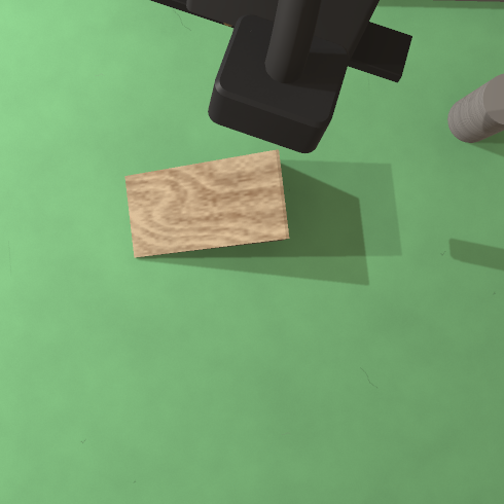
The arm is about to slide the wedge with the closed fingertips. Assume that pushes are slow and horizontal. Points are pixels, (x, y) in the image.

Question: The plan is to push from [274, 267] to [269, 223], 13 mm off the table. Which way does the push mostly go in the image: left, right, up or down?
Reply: up

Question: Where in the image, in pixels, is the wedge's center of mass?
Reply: [225, 204]

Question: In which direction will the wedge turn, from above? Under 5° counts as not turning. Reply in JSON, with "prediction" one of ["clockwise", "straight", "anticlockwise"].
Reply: {"prediction": "anticlockwise"}
